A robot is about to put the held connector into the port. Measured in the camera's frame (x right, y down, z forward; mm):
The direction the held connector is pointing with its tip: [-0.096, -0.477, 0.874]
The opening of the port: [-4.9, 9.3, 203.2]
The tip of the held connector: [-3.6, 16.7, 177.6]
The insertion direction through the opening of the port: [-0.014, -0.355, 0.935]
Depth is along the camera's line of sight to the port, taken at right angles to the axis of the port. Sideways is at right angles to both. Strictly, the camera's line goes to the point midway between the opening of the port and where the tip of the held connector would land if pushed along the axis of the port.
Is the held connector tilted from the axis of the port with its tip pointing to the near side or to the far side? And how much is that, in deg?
8° to the near side
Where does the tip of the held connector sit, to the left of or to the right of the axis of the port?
right
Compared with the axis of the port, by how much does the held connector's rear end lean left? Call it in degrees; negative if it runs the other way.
-5
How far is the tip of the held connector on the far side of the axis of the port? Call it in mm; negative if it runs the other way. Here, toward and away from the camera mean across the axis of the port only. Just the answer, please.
-2
